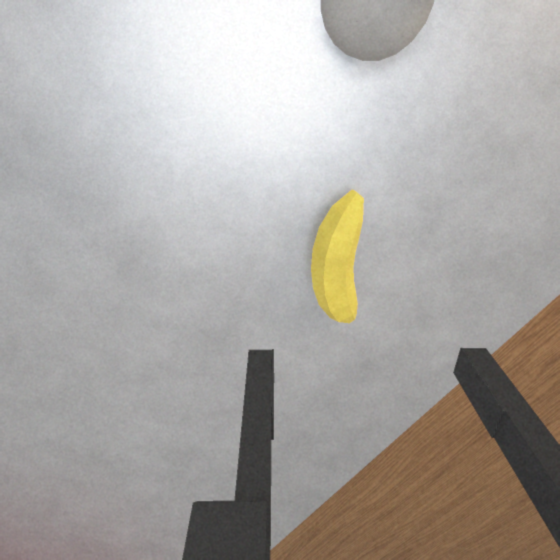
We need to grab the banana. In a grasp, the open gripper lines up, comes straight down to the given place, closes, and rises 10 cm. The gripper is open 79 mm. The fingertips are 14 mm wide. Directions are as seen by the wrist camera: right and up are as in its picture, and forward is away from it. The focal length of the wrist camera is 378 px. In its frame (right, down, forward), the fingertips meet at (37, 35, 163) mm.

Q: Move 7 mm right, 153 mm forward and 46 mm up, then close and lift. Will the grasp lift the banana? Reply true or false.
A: true

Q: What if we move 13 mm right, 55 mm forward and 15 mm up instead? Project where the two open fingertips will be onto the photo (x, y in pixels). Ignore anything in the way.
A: (297, 315) and (434, 314)

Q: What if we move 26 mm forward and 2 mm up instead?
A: (274, 345) and (432, 344)

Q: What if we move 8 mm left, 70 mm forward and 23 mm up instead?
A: (262, 300) and (390, 299)

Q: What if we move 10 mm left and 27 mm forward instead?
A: (255, 350) and (411, 348)

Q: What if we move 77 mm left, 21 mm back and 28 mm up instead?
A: (69, 299) and (278, 298)

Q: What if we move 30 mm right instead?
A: (344, 361) and (526, 360)

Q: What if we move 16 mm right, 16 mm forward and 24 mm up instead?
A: (308, 303) and (473, 301)
